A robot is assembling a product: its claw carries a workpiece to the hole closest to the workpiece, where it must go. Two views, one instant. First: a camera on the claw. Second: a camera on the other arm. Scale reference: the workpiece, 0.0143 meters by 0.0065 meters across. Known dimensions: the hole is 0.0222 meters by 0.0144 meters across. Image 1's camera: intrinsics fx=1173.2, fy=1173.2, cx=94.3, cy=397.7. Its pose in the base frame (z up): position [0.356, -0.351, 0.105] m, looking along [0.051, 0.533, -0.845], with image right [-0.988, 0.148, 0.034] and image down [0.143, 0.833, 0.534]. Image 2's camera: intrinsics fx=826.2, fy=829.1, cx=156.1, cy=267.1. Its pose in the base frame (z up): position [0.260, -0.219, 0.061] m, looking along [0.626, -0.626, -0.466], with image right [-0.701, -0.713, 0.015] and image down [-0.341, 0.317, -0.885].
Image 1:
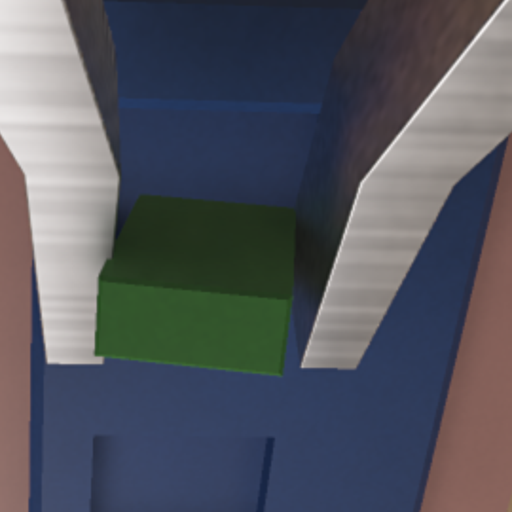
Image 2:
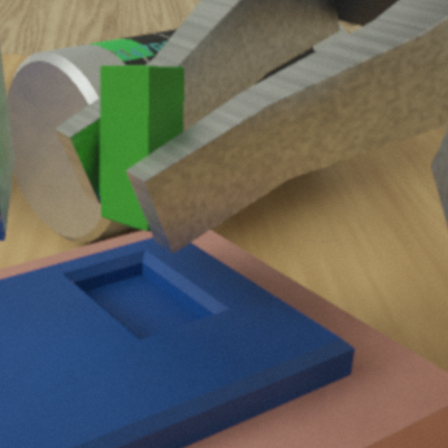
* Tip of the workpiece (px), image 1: (214,233)
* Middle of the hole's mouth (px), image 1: (209,184)
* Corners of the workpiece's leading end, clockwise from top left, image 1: (140,192), (296,206), (287,274), (135,259)
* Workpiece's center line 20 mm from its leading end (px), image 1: (196,306)
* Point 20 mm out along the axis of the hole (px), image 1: (235,271)
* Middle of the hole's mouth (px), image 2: (142,290)
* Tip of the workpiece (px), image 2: (139,223)
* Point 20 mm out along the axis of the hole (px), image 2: (143,179)
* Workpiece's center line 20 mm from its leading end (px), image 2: (140,97)
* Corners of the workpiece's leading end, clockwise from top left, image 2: (100,217), (133,214), (181,228), (147,232)
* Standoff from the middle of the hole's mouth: 12.1 mm
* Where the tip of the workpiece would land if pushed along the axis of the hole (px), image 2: (139,288)
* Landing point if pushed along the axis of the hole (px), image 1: (200,184)

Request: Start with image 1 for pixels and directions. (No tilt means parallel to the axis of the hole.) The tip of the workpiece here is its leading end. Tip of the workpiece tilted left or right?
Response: Right

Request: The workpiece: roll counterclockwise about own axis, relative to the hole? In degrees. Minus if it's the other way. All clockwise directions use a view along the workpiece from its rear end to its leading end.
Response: 0

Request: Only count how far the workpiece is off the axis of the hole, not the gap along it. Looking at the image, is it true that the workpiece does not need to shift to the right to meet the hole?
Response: No

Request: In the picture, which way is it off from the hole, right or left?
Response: left

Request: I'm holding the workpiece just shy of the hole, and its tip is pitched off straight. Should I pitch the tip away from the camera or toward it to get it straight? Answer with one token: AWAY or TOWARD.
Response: TOWARD

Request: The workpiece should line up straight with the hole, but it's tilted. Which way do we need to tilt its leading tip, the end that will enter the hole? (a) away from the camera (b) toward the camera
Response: b
